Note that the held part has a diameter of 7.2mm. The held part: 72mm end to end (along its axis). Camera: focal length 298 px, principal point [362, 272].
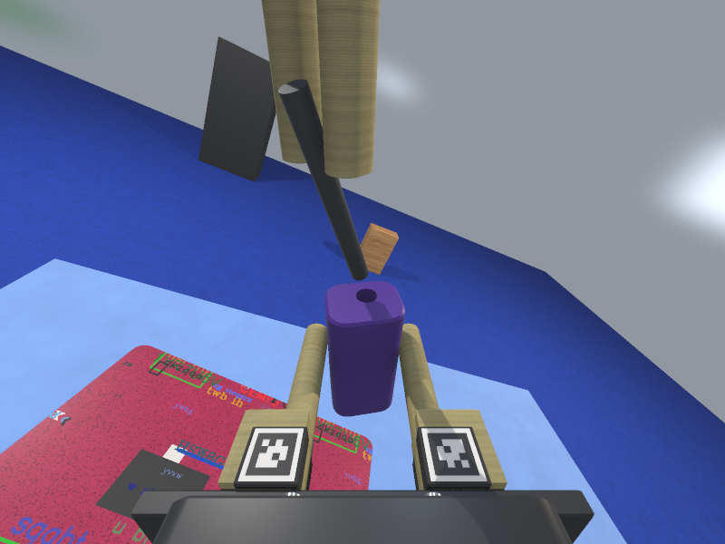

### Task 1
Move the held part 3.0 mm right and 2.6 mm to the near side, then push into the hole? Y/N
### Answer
No. Swing the held part's back end 13° right and 16° to the far side, pivoting on its tip. Then make that move, and guide it straight in.

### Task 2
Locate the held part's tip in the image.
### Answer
[360, 273]

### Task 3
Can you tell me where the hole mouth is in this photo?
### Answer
[366, 295]

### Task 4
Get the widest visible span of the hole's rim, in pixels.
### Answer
21

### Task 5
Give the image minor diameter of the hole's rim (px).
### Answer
14

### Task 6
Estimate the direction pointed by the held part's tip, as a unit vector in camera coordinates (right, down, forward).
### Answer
[0.21, 0.60, 0.77]

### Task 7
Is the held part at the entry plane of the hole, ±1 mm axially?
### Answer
No

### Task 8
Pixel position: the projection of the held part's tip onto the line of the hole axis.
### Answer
[367, 277]

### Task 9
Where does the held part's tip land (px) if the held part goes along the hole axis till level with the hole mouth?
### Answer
[359, 291]
